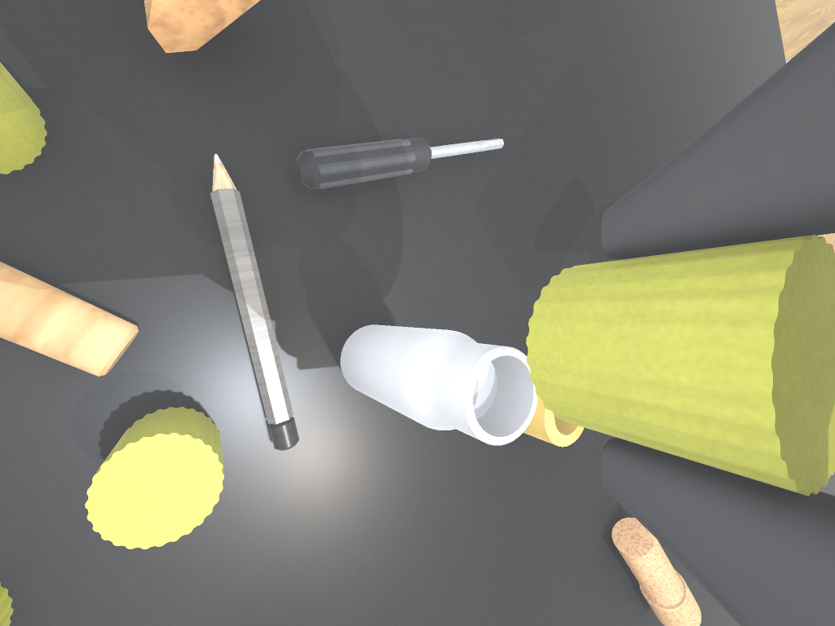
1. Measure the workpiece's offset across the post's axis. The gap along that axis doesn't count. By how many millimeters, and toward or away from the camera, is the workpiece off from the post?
3.2 mm toward the camera.
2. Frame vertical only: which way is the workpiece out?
Toward the top
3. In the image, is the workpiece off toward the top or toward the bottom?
Top
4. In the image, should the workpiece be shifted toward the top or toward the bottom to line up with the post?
Toward the bottom
